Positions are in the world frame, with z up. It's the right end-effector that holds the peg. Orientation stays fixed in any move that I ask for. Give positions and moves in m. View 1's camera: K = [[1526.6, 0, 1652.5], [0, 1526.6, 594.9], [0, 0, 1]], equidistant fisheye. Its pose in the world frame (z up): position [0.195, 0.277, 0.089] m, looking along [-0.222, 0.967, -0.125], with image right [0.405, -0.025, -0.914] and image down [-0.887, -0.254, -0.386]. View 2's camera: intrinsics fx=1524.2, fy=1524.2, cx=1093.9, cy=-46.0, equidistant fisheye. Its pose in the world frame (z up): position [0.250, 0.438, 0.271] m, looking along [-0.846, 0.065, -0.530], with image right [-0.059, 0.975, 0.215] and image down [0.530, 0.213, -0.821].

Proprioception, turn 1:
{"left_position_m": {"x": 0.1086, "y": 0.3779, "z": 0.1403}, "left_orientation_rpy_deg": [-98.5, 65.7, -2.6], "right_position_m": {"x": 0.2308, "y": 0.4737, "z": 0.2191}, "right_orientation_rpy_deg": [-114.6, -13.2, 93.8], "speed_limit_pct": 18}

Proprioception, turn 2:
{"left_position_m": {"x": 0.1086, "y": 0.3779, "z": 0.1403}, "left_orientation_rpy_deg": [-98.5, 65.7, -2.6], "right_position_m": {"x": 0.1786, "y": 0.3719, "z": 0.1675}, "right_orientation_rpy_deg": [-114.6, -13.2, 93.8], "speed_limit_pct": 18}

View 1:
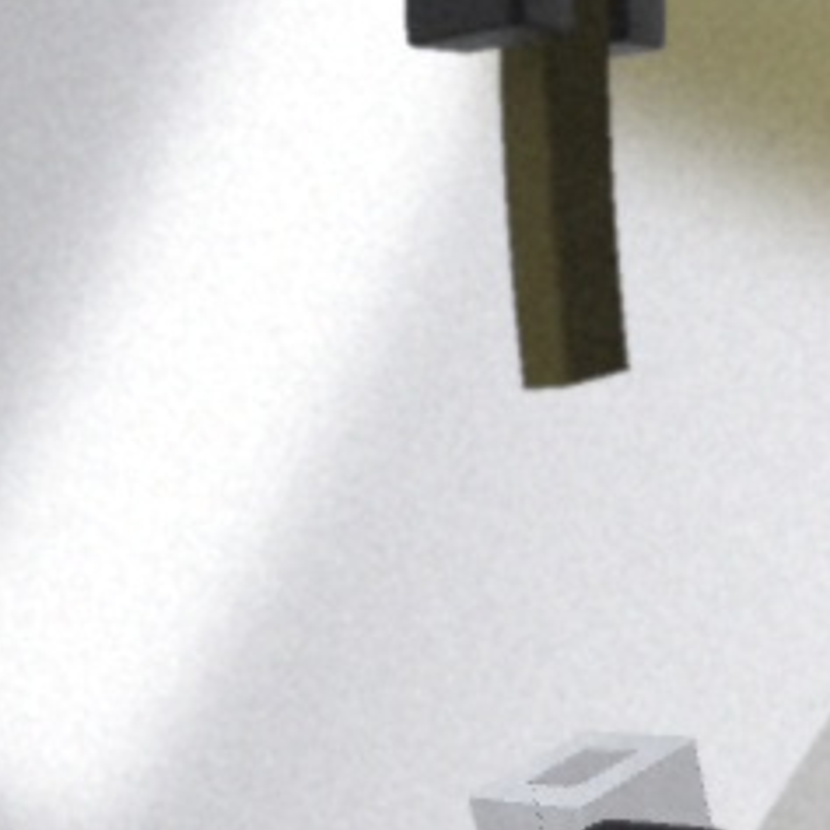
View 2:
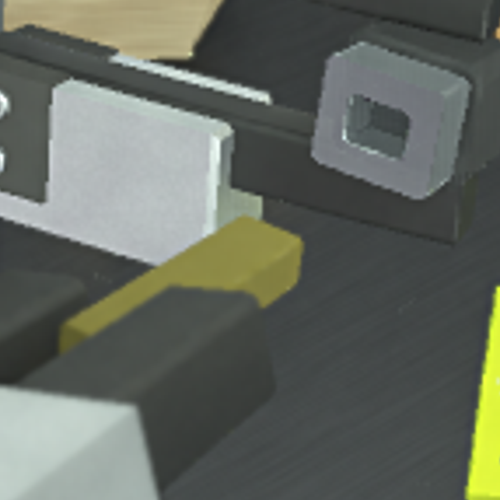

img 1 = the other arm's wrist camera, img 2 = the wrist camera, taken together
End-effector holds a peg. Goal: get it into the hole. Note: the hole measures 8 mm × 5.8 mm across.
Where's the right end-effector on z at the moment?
0.1675

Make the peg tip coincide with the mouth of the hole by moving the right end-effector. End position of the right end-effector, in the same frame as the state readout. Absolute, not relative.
{"x": 0.1494, "y": 0.3705, "z": 0.1595}

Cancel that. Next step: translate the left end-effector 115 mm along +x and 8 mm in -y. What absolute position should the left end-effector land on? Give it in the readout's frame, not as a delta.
{"x": 0.2236, "y": 0.3699, "z": 0.1403}

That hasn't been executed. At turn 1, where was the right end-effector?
{"x": 0.2308, "y": 0.4737, "z": 0.2191}

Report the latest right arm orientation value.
[-114.6, -13.2, 93.8]
